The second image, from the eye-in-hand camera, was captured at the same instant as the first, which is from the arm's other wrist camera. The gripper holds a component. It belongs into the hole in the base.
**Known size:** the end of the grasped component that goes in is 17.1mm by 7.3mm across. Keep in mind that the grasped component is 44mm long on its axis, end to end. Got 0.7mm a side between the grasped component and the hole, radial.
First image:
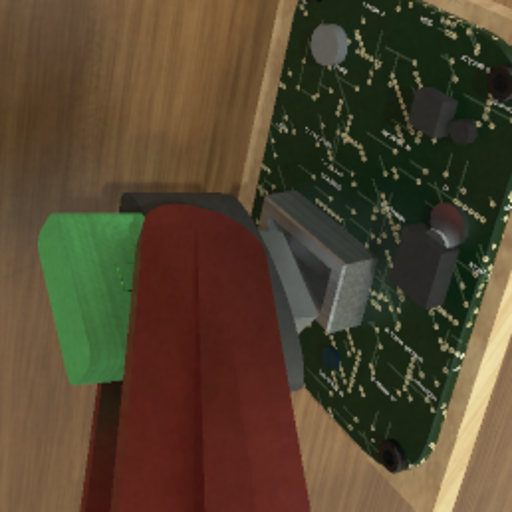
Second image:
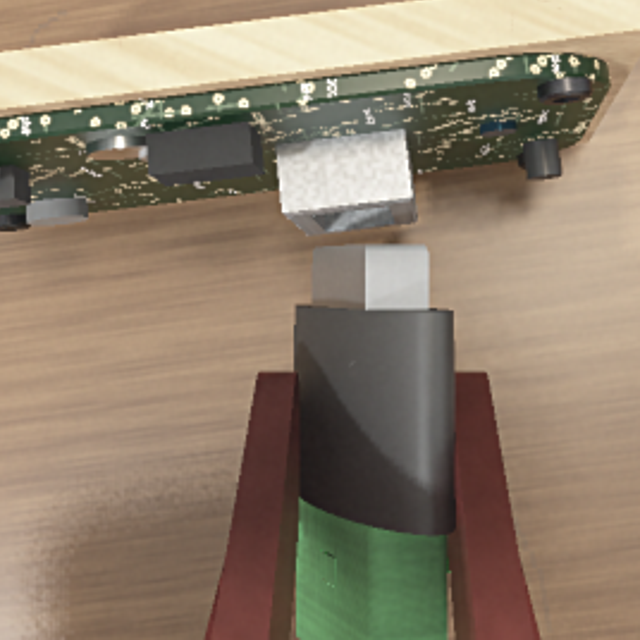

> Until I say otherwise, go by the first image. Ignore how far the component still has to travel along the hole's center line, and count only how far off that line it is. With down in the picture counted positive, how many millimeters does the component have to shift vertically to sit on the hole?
-3.5 mm
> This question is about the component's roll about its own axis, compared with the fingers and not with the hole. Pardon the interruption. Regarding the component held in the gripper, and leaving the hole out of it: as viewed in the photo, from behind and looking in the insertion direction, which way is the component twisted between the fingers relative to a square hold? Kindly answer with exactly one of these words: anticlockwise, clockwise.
clockwise
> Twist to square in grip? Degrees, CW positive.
-22°
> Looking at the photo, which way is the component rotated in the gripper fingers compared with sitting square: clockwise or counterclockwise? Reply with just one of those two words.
clockwise
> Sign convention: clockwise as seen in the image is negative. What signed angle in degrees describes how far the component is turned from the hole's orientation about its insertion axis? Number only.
-25
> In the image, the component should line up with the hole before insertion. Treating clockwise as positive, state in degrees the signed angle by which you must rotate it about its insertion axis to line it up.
-25°
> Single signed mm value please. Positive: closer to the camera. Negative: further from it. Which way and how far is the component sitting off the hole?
2.1
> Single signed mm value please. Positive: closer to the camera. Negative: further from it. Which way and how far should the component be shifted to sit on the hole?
-2.1
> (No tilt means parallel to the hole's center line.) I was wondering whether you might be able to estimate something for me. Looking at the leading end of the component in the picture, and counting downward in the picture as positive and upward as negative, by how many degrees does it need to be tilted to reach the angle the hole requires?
-7°
